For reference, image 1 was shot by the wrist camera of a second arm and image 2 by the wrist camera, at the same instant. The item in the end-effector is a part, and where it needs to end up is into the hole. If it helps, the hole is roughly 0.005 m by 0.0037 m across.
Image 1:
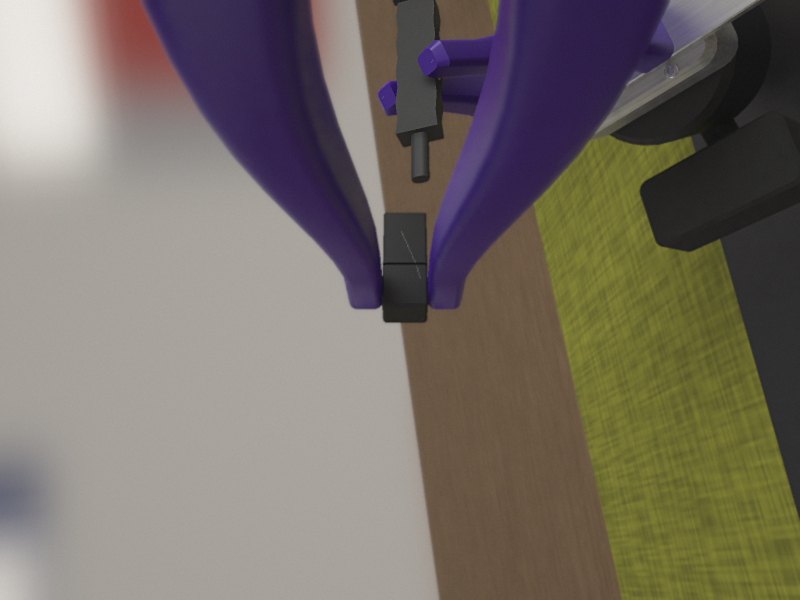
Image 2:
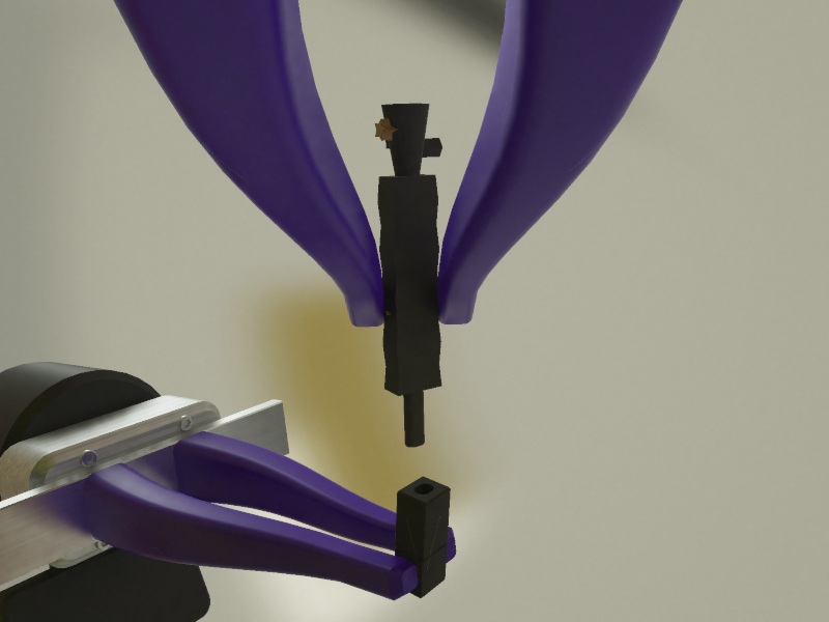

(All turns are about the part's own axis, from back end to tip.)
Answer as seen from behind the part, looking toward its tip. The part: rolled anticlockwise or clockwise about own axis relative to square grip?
anticlockwise
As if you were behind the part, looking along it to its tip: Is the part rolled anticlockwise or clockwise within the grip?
anticlockwise
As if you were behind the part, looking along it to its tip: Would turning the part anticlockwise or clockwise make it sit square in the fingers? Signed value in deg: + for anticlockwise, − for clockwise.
-32
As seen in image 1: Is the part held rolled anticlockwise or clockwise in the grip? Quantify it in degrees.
32° clockwise
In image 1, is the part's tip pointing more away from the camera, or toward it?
toward
